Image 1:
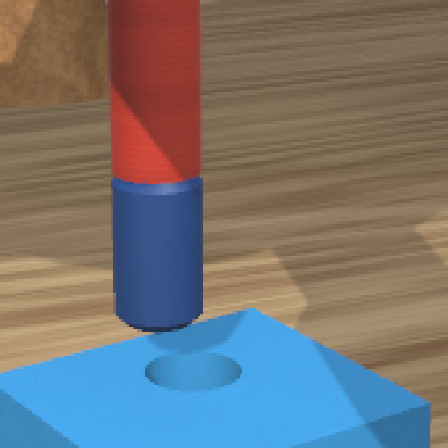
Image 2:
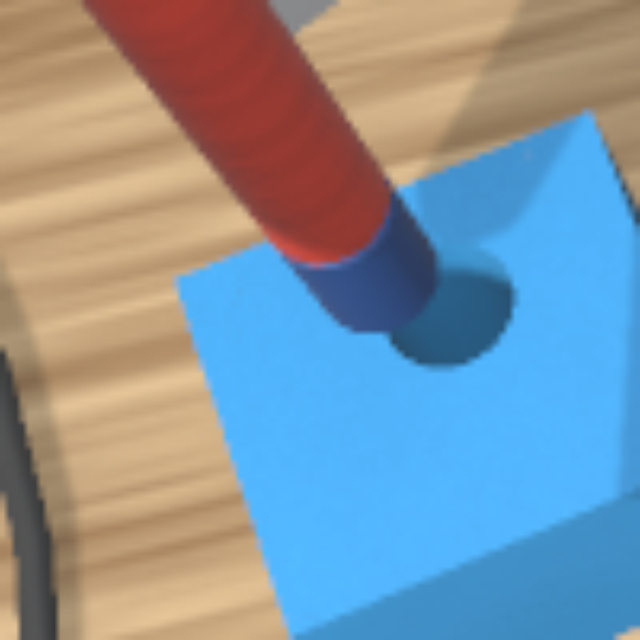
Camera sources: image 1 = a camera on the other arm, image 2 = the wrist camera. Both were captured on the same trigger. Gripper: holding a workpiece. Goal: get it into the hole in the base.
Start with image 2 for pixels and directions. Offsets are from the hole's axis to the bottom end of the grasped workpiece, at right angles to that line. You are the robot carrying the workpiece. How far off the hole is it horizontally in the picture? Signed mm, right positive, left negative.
-3.1 mm
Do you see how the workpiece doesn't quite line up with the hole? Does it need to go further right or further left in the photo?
It needs to go further right.
